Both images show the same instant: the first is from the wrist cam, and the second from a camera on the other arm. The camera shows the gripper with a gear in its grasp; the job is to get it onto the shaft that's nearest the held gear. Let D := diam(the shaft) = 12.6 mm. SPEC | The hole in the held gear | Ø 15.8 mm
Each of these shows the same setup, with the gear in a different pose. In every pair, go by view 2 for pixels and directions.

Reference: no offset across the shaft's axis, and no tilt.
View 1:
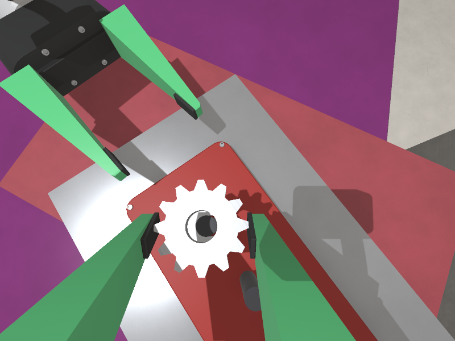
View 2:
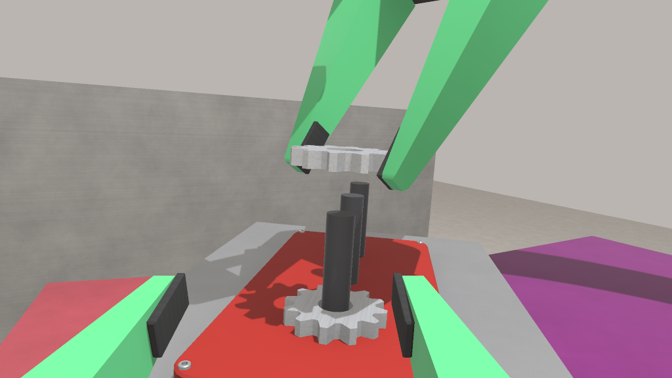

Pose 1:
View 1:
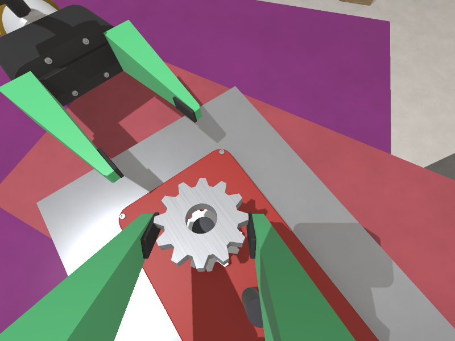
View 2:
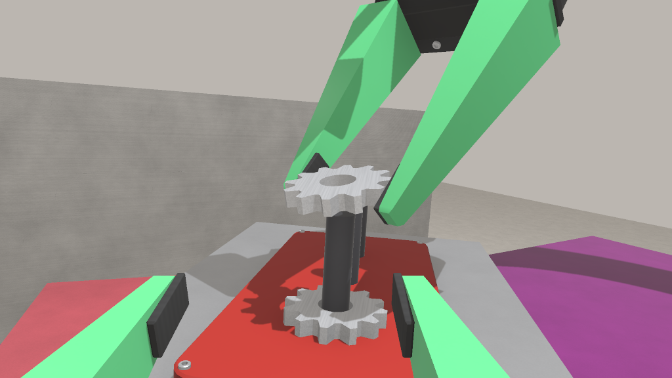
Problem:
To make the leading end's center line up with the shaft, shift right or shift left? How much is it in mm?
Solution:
right, 1 mm

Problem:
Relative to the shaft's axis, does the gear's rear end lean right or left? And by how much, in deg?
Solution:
left, 8.5°

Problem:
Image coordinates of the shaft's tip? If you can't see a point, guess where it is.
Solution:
(341, 213)

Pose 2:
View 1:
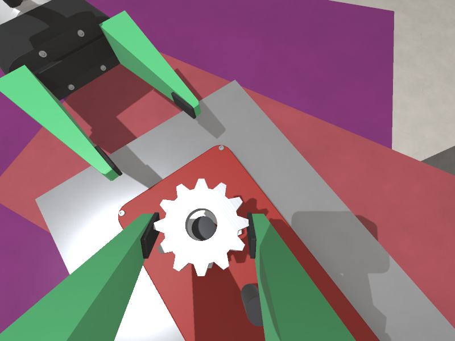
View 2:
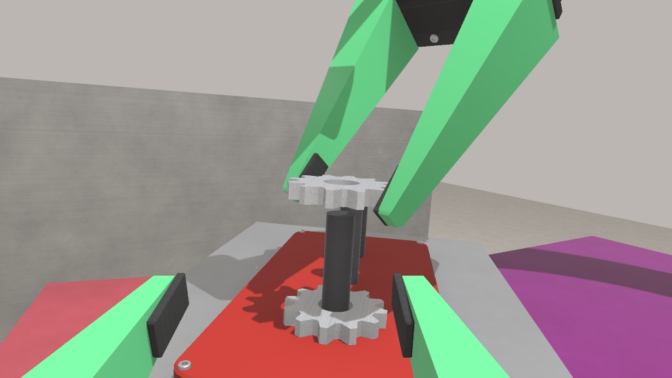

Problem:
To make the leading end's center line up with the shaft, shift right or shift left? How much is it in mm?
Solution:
right, 1 mm

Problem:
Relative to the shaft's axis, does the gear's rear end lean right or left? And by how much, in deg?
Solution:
0.0°

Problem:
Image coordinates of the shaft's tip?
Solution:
(341, 213)

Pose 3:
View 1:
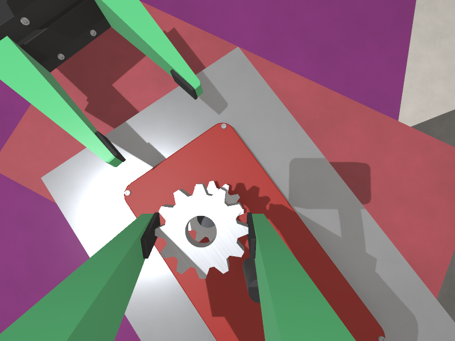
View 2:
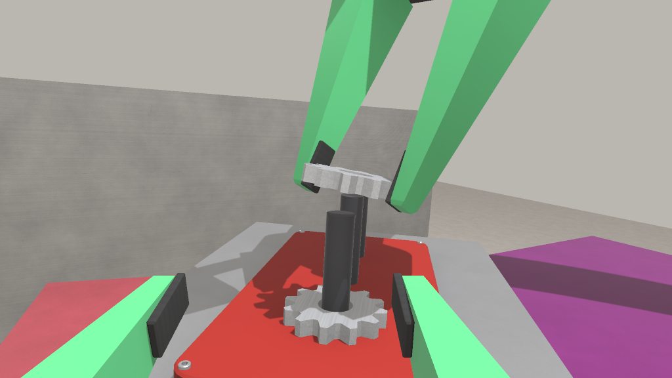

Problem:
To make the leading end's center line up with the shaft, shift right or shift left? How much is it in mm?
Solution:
left, 5 mm

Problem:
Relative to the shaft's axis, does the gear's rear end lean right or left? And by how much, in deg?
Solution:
right, 7.8°

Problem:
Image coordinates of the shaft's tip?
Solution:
(341, 213)

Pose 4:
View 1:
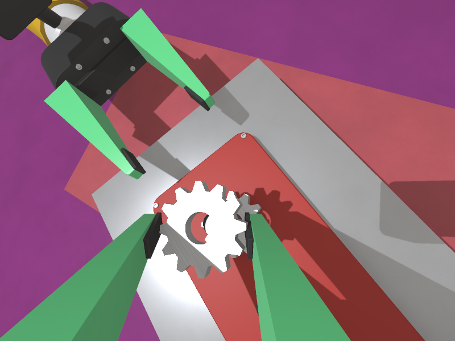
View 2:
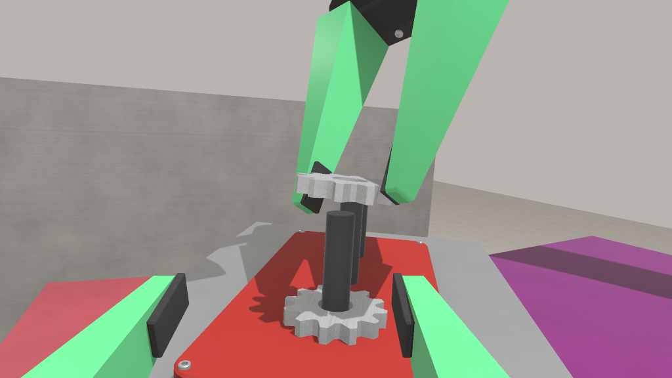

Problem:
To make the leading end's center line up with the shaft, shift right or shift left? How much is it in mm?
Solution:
left, 3 mm

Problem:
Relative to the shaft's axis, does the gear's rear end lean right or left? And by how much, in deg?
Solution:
right, 2.8°

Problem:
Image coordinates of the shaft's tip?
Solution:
(341, 213)
